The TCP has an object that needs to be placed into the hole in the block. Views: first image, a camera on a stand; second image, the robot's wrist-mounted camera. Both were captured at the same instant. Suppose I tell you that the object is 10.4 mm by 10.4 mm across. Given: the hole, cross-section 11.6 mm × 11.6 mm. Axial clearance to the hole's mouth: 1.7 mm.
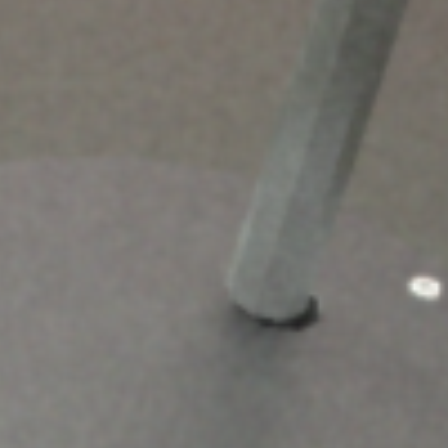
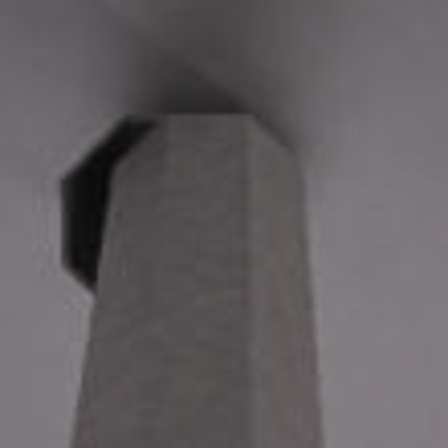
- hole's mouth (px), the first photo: (277, 300)
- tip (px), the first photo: (265, 294)
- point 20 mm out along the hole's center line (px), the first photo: (315, 176)
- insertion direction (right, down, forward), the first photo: [-0.24, 0.86, 0.46]
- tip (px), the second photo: (208, 204)
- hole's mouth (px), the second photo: (170, 222)
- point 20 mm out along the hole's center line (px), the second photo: (167, 336)
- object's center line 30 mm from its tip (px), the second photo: (201, 388)
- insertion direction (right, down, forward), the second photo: [0.01, -0.29, 0.96]
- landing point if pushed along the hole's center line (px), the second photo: (208, 196)
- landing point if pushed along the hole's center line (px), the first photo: (262, 305)
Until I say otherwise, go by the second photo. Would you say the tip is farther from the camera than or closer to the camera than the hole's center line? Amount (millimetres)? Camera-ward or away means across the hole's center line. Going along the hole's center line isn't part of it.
closer, 2 mm
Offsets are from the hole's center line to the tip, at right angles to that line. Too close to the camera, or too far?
Too close.
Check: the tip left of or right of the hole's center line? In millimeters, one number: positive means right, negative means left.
2
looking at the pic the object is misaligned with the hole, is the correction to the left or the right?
to the left
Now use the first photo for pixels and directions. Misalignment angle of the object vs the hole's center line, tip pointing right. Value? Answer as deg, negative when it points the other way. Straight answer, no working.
-1
